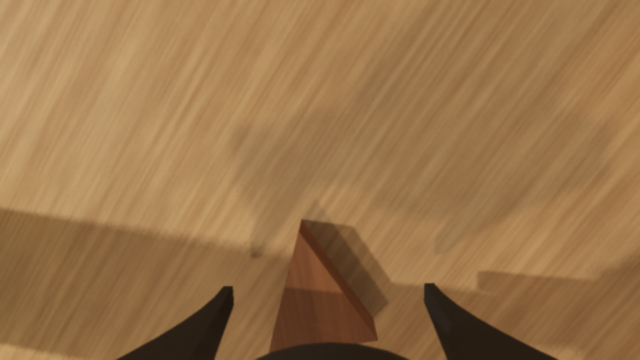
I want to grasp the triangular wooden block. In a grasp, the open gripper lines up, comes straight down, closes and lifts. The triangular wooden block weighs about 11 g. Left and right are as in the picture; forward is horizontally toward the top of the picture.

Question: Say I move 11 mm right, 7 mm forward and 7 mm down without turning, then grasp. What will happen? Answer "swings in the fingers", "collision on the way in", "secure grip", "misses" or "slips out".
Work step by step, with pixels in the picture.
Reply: Open fingertips: (265, 269) and (449, 266)
Their height above the table: 12 mm
Way in: clear.
The fingers overlap it by 4 mm from their tips.
Width at the pads: 15 mm
Once gripped, the pads press on it about 25° from head-on.
Weight: about 11 g
Center of mass: (315, 301), 16 mm horizontally from the middle of where it's gripped
The pads can hold that.
Answer: secure grip
